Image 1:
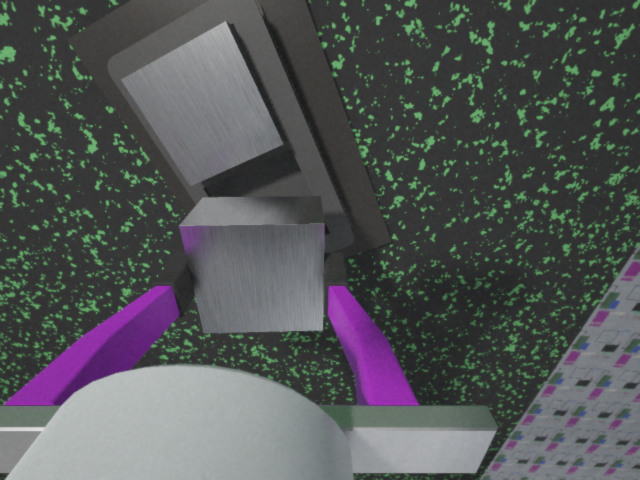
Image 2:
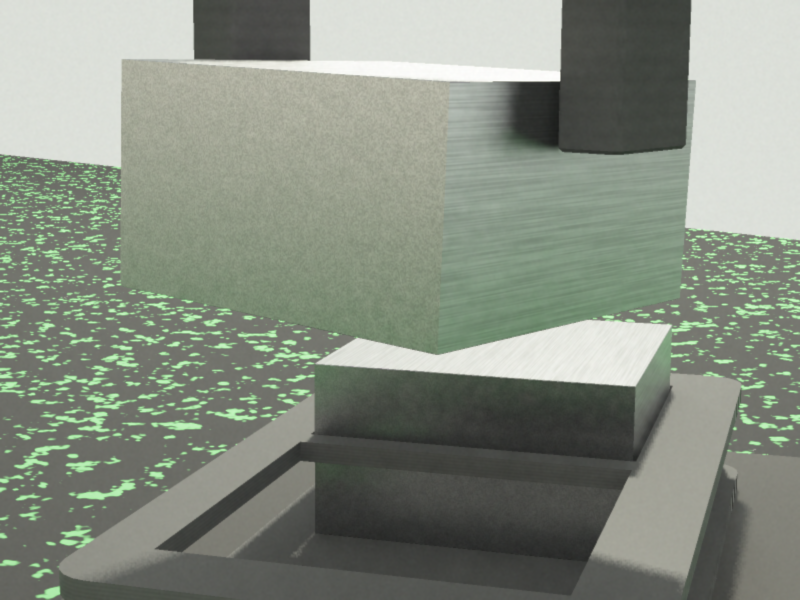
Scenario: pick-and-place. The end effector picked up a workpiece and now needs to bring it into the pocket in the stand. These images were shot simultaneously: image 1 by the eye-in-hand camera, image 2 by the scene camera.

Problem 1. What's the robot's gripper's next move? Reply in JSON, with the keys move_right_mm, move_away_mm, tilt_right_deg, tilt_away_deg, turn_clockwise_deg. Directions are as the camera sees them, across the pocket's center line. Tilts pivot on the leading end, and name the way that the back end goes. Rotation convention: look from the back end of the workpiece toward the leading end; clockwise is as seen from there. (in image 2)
{"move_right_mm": 1.5, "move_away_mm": 6.3, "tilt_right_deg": -2, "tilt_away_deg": 1, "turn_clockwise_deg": -23}
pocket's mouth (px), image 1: [269, 211]
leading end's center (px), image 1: [266, 247]
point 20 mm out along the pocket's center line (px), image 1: [264, 225]
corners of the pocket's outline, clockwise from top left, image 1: [203, 188], [291, 149], [330, 233], [250, 263]
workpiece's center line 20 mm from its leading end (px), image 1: [261, 268]
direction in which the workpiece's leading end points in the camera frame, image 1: [-0.03, -0.46, 0.89]
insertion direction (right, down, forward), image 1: [0.00, -0.47, 0.88]
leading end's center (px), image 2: [405, 292]
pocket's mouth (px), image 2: [413, 506]
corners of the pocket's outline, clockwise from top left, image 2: [153, 549], [300, 441], [631, 470], [570, 595]
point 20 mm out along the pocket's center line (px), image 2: [414, 379]
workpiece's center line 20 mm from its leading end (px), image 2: [410, 155]
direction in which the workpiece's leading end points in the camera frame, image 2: [-0.04, 0.98, 0.18]
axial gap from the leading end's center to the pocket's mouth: 35 mm
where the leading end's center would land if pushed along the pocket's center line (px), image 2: [403, 519]
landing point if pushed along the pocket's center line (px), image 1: [274, 220]
